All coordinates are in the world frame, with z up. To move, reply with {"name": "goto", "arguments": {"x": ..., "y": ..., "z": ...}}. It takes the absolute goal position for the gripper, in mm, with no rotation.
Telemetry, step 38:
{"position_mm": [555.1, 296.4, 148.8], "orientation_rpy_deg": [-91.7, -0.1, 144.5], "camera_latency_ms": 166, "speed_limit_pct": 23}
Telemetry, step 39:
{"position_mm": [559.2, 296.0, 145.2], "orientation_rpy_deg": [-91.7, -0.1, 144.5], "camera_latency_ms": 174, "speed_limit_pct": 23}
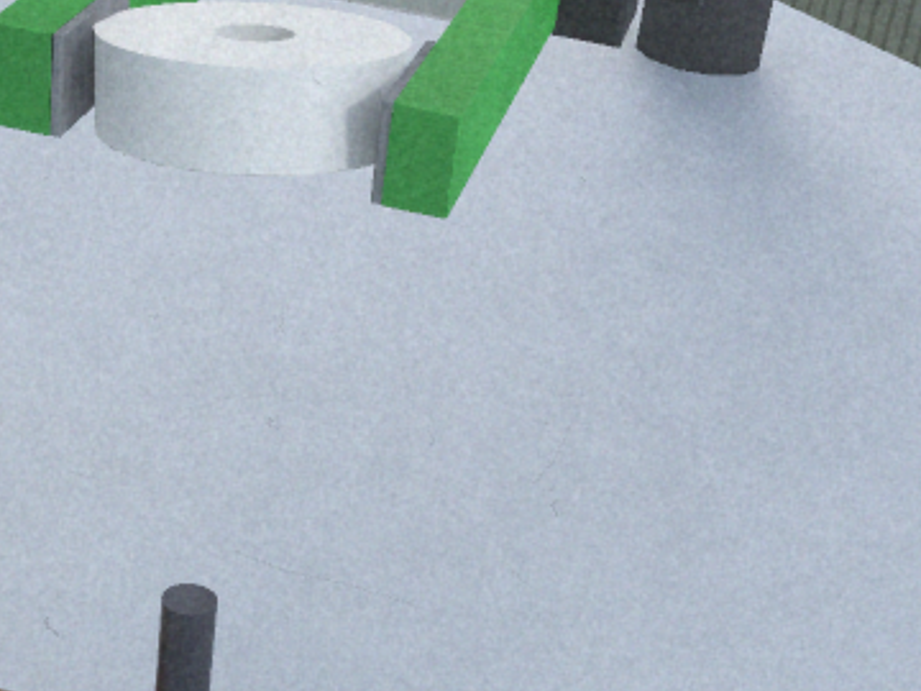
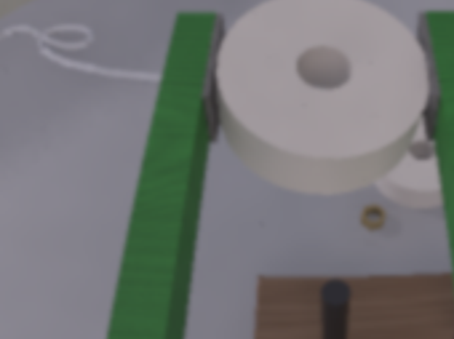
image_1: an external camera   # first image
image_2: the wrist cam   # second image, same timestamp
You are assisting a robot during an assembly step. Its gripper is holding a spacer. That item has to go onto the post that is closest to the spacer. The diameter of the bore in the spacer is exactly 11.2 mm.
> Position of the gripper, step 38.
[555.1, 296.4, 148.8]
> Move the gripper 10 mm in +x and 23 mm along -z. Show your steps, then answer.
Now at [559.2, 296.0, 145.2]
Move by [10.0, 0.0, -23.0]
x: 559.2 + 10.0 = 569.2
y: 296.0 + 0.0 = 296.0
z: 145.2 - 23.0 = 122.2
Final answer: {"name": "goto", "arguments": {"x": 569.2, "y": 296.0, "z": 122.2}}
